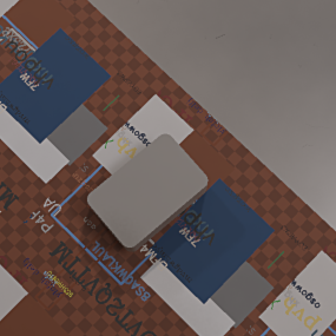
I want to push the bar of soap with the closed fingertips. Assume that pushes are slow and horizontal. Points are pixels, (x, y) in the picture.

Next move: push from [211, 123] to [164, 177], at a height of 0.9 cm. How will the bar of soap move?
It slides along with almost no turn.
